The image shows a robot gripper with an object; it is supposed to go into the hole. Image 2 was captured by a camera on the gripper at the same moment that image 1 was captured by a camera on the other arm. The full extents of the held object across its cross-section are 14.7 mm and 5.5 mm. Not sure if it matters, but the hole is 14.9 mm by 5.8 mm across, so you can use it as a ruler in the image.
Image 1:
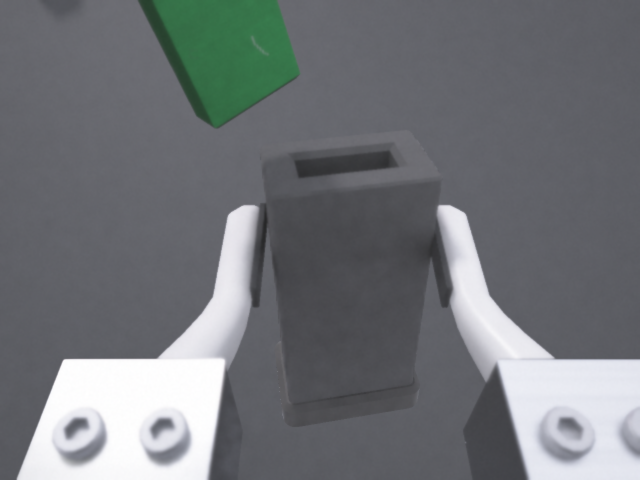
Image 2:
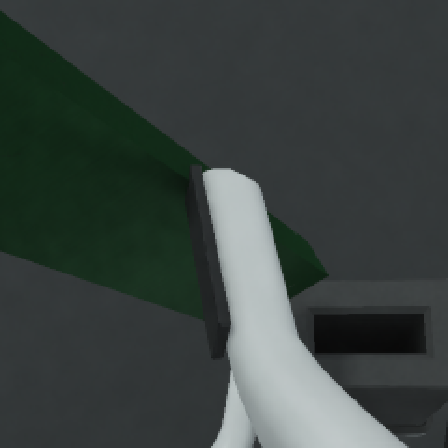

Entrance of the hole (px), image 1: [346, 159]
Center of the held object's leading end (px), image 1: [250, 98]
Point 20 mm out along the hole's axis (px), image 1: [347, 15]
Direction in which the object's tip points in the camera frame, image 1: [0.26, 0.67, 0.69]
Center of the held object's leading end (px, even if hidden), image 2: [272, 287]
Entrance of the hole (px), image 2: [369, 332]
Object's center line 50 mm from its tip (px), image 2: [118, 207]
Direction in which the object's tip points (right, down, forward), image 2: [0.49, 0.19, 0.85]
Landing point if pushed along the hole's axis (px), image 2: [273, 301]
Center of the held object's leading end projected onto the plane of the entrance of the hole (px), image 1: [256, 153]
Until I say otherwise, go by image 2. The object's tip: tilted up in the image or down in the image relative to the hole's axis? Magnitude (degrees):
Up, 4°
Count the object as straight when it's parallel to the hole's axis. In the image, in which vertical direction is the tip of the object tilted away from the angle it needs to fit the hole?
Up
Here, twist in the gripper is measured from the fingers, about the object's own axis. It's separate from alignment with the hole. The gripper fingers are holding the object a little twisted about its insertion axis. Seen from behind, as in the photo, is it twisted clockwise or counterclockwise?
Counterclockwise
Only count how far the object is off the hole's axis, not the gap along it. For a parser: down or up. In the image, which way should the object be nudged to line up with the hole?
down
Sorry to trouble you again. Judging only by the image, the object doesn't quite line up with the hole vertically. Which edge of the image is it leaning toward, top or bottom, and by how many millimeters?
Top, 5.2 mm
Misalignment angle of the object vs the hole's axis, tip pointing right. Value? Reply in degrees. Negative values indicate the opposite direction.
15
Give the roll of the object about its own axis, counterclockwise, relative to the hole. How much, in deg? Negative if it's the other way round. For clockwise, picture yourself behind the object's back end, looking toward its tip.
28
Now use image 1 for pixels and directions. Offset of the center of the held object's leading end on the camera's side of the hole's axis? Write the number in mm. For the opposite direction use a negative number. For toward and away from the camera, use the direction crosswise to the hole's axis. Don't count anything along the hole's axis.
-3.1
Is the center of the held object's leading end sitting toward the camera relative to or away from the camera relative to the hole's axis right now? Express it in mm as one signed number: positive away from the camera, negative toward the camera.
3.1
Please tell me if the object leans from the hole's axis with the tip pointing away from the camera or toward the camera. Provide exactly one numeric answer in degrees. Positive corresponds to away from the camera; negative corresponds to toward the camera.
7
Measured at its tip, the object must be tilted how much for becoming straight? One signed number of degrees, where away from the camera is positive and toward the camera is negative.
-7°
